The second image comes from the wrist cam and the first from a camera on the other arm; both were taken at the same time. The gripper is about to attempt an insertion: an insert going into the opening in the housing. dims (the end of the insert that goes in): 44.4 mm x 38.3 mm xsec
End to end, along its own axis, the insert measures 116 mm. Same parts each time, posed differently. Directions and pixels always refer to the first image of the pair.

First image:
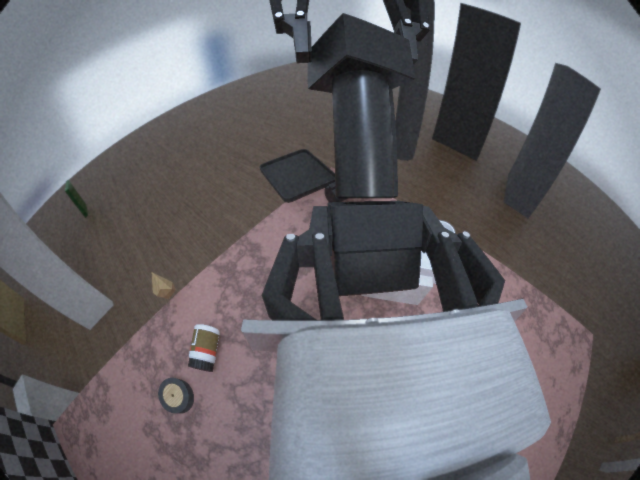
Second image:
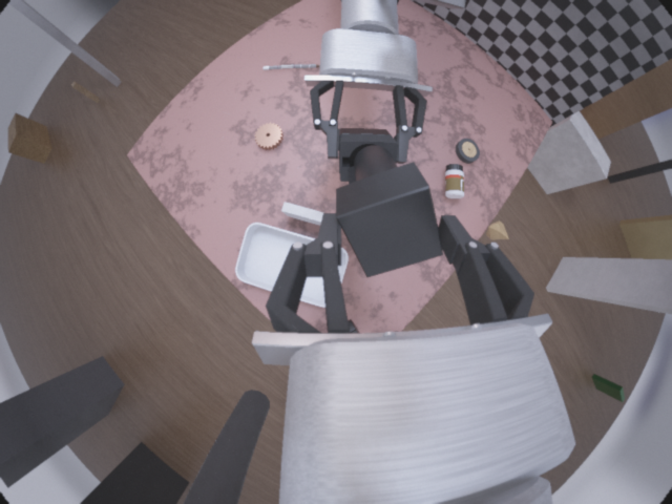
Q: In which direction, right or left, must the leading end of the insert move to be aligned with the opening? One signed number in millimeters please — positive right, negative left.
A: 4.6
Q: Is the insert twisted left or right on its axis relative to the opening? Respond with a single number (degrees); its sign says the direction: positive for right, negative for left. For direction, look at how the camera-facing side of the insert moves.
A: 23
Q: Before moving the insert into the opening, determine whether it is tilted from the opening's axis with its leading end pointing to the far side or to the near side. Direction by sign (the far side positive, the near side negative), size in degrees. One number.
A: -1
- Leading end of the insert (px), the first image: (364, 197)
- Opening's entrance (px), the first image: (372, 202)
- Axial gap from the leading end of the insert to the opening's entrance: 3.4 mm

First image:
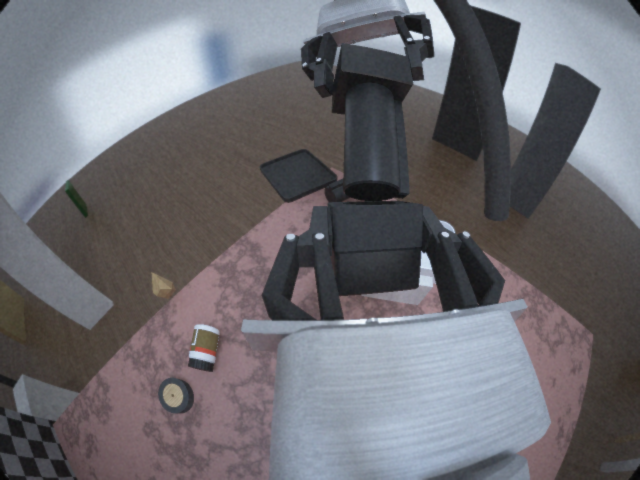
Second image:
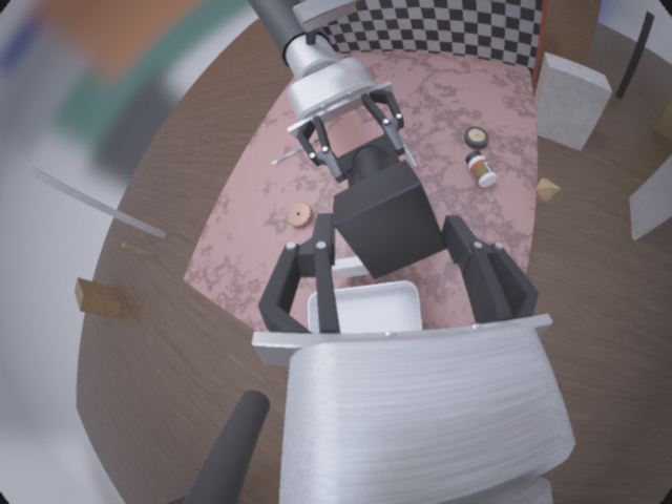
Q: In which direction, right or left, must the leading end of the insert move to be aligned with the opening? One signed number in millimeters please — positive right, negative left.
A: 0.0
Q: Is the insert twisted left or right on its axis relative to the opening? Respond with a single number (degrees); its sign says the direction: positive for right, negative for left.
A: 2
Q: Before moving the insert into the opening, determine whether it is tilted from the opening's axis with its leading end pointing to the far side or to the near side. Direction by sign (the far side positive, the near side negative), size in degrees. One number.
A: -21
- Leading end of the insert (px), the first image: (371, 193)
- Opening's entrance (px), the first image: (372, 202)
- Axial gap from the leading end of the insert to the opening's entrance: 6.5 mm
